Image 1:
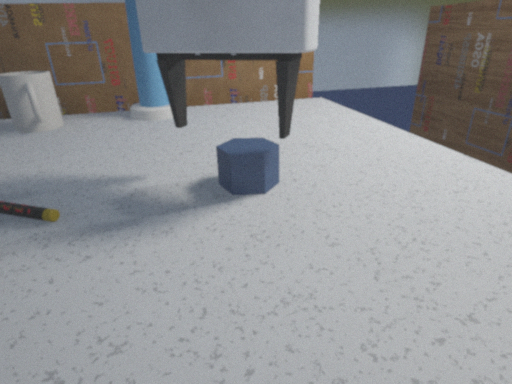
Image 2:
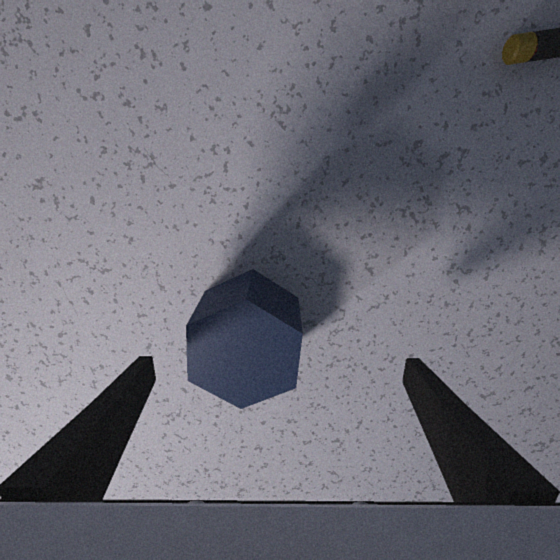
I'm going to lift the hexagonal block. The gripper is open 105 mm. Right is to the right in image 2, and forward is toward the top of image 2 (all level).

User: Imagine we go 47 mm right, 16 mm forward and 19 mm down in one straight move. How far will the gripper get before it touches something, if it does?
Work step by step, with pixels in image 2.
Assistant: Path of the gripper's tip: (279, 368) to (381, 313)
Height above the table: 52 mm to 32 mm
After 35 mm, a finger hits the hexagonal block at (230, 320).
Answer: About 35 mm
